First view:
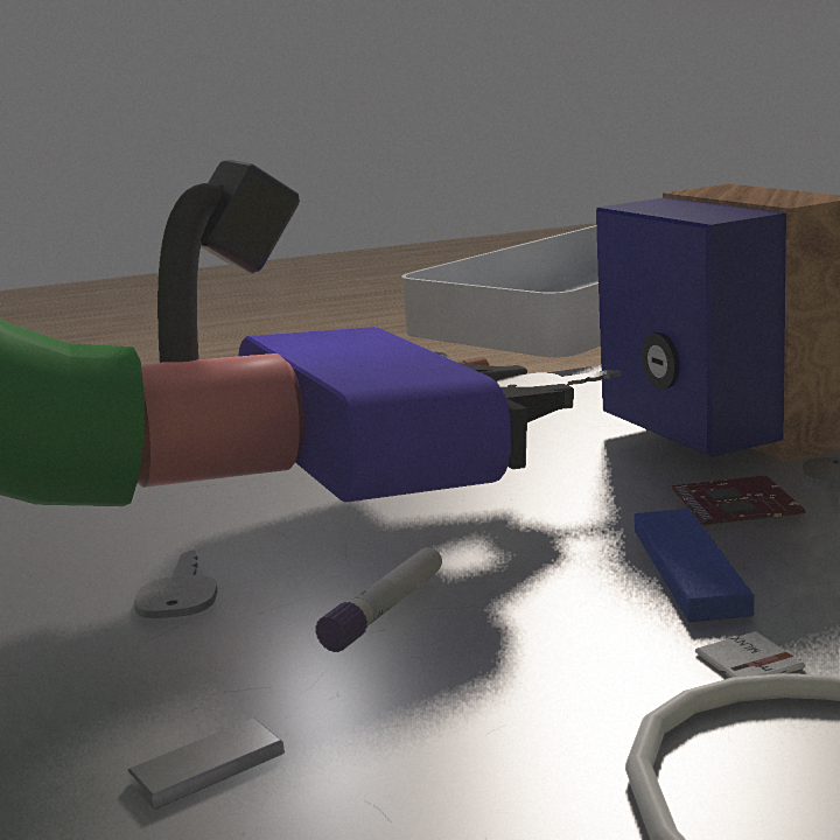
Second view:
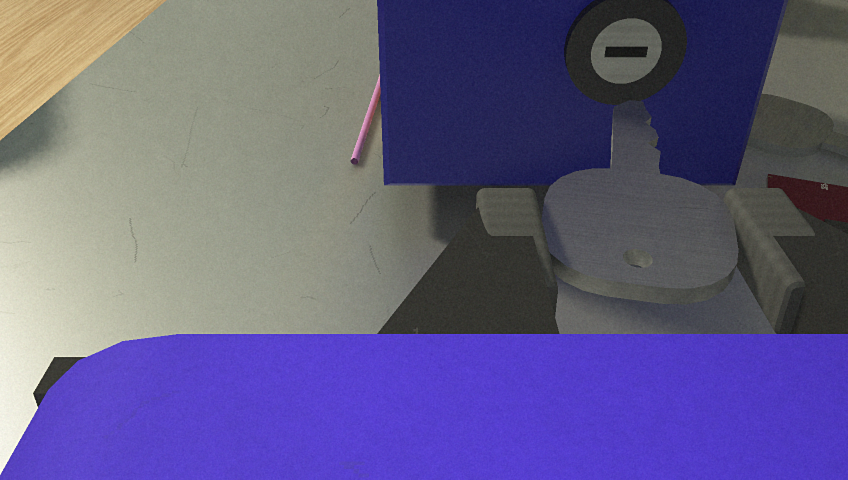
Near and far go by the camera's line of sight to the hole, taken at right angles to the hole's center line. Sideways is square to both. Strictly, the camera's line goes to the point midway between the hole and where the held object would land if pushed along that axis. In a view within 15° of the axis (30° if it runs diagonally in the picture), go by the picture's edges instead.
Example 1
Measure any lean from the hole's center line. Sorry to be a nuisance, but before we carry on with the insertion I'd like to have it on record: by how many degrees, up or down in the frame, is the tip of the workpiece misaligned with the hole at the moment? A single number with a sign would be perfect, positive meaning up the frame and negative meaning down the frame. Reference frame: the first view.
-3°
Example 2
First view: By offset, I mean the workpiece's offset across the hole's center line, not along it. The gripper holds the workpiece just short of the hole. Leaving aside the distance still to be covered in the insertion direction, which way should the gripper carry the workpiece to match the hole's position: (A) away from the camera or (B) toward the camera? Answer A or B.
B
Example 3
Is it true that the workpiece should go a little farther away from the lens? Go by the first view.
No
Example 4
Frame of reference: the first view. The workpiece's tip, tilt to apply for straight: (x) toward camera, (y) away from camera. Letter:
y
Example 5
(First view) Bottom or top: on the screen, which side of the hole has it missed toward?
bottom
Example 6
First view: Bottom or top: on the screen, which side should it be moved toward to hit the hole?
top
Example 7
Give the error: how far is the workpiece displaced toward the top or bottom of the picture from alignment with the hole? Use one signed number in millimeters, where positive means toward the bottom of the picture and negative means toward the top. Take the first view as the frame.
+1.6 mm
